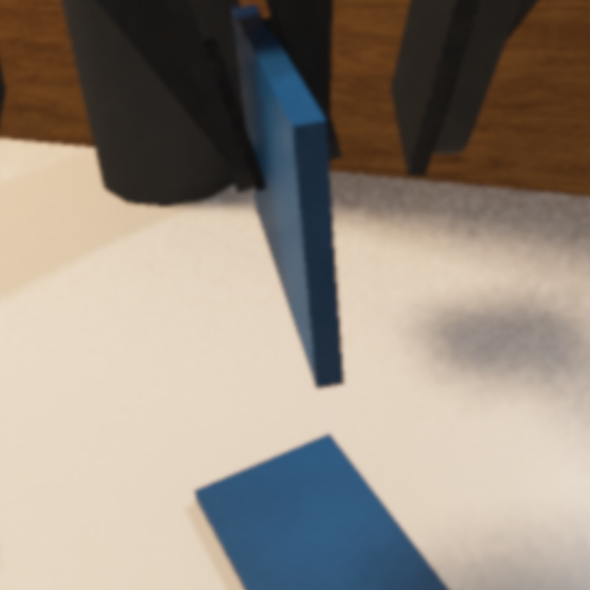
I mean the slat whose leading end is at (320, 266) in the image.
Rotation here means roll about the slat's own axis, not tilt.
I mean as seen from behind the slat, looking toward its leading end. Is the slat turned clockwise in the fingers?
No
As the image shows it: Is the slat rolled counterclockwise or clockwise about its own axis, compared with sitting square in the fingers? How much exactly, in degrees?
11 degrees clockwise
